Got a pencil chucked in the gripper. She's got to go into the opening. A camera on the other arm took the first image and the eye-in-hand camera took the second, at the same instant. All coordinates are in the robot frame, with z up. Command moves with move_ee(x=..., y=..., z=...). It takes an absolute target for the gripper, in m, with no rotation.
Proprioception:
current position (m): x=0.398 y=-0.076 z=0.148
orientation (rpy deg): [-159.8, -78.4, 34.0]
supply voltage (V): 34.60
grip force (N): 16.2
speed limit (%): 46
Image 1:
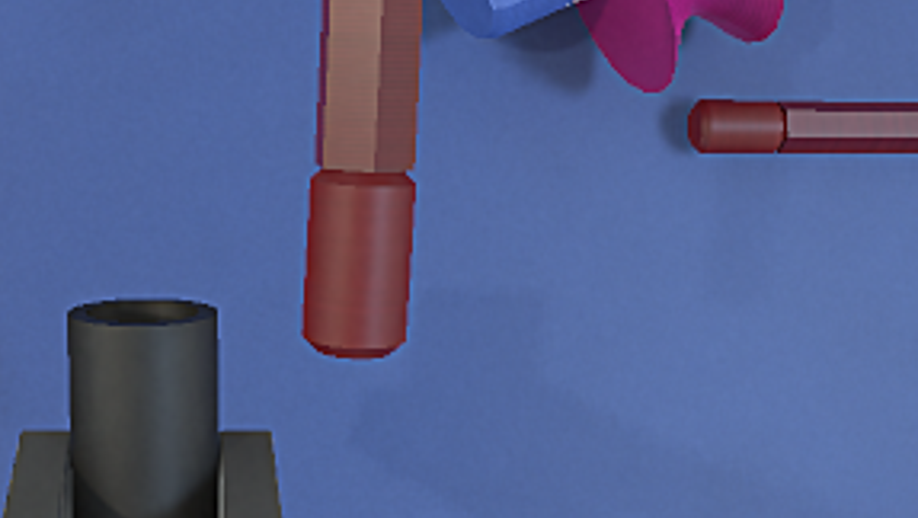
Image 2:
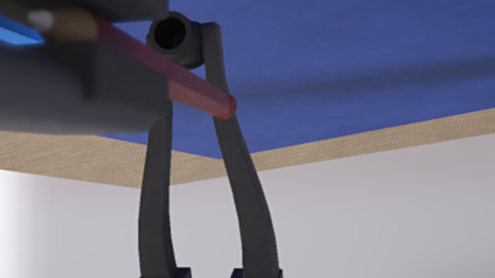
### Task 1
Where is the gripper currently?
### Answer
x=0.398 y=-0.076 z=0.148
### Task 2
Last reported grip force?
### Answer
16.2 N
